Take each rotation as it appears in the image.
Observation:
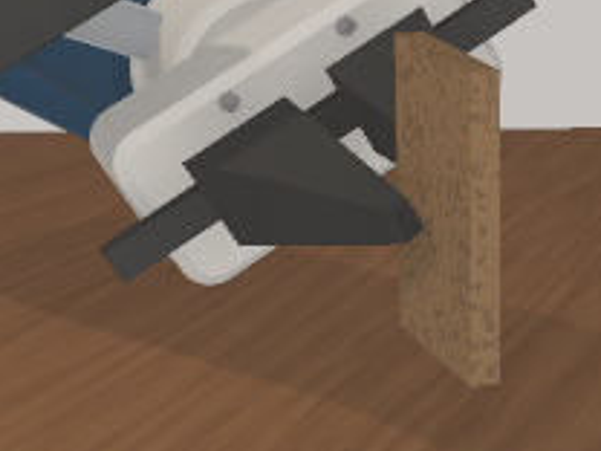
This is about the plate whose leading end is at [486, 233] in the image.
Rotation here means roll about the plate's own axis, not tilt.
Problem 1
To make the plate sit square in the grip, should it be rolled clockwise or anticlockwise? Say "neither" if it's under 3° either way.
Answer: anticlockwise
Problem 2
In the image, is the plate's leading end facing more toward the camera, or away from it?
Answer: toward
